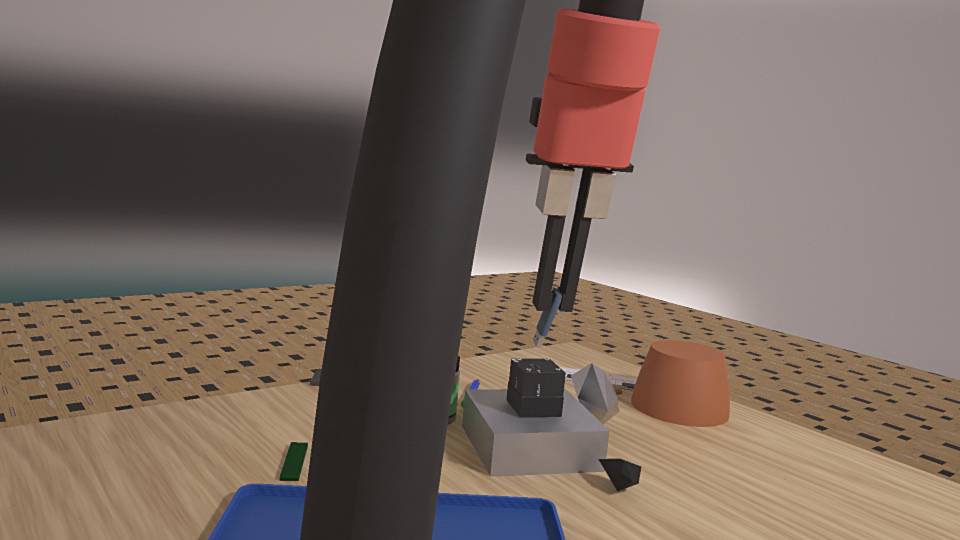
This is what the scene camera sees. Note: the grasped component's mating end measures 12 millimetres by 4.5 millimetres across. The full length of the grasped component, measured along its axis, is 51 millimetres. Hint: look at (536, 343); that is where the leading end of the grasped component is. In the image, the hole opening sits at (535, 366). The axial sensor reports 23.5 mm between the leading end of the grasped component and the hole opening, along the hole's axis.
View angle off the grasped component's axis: 66°
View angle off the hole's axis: 73°
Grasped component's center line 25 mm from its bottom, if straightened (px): (539, 315)
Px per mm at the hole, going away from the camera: 0.3
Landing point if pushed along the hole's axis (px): (533, 369)
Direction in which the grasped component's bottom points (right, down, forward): [-0.32, 0.88, 0.35]
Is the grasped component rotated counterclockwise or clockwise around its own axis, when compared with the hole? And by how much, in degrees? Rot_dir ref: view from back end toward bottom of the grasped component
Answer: Unclear from this view: somewhere between 26° clockwise and 8° counterclockwise. I'd look again from closer, or from another side.
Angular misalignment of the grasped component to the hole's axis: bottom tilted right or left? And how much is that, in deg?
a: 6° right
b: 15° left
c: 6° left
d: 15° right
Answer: b
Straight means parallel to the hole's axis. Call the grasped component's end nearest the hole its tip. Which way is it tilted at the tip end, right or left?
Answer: left
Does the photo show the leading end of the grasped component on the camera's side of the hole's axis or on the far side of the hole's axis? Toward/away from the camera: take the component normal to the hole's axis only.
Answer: Camera's side
